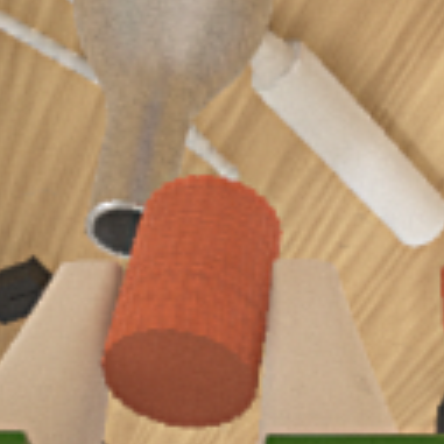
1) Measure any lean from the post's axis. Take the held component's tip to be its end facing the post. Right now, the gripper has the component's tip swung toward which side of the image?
Right

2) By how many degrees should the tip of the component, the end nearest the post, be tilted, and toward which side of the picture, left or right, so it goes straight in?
5° to the left

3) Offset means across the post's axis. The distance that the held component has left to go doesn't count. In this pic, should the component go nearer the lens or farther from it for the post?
Farther

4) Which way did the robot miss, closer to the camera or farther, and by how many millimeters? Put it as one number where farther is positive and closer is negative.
-14.5 mm

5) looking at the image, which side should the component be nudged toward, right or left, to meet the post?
left

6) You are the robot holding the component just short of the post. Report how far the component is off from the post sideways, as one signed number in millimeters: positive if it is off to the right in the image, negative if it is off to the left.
+9.9 mm

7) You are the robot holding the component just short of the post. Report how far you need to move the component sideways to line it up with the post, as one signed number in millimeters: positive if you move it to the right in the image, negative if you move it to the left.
-9.9 mm

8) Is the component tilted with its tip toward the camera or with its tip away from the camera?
It's tilted 4° with its tip away from the camera.
